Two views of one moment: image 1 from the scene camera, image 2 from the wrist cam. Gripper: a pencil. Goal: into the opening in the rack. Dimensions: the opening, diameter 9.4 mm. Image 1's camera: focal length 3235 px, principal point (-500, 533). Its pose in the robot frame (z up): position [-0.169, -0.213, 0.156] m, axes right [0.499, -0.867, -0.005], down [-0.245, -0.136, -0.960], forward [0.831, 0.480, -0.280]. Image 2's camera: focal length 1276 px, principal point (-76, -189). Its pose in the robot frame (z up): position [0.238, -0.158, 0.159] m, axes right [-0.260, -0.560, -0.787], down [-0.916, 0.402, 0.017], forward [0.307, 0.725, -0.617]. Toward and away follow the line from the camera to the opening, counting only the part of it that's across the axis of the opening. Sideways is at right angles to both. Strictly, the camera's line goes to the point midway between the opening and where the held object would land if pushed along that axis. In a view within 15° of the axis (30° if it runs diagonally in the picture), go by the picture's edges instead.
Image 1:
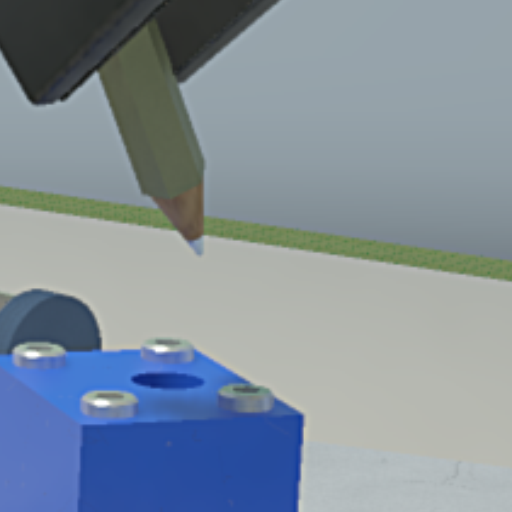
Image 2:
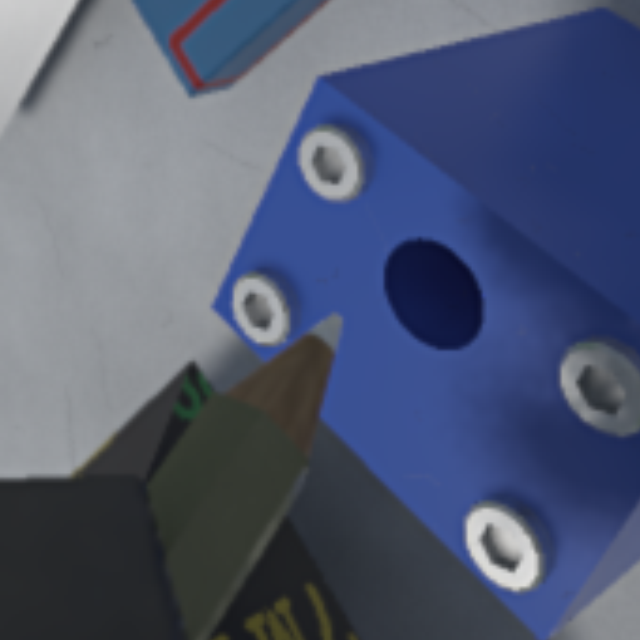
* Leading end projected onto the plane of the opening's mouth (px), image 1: (193, 380)
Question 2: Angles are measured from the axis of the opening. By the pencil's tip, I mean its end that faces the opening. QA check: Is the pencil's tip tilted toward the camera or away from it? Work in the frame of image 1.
The tip is tilted 24.3° away from the camera.
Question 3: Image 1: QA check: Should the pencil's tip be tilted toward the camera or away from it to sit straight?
The tip should be tilted 24.3° toward the camera.
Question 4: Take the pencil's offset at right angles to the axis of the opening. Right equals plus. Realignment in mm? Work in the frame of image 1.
-3 mm
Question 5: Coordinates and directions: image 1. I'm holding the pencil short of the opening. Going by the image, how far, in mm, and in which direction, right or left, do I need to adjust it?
3 mm, left
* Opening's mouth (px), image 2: (432, 293)
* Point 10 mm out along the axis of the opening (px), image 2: (365, 324)
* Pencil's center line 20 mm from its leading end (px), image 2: (195, 532)
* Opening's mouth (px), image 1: (167, 380)
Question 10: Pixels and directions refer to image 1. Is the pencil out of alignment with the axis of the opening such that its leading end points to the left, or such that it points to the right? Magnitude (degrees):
Right, 18.7 deg
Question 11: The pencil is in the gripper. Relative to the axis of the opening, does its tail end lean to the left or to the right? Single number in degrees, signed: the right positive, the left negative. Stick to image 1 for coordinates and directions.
-18.7
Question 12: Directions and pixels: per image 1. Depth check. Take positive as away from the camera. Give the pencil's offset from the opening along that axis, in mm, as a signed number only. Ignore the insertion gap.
+1
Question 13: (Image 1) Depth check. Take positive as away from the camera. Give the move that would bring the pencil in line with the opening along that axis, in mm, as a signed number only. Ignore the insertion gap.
-1
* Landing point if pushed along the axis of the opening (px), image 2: (451, 266)
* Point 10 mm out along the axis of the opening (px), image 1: (171, 304)
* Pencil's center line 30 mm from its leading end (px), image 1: (131, 59)
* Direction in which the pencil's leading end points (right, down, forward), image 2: [0.66, -0.52, 0.54]
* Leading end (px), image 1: (200, 253)
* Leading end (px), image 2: (337, 317)
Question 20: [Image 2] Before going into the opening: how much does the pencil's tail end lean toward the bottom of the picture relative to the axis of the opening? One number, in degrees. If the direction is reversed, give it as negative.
+24.9
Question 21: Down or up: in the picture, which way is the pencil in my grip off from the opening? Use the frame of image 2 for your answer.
up
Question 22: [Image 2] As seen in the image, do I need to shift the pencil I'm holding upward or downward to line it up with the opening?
downward
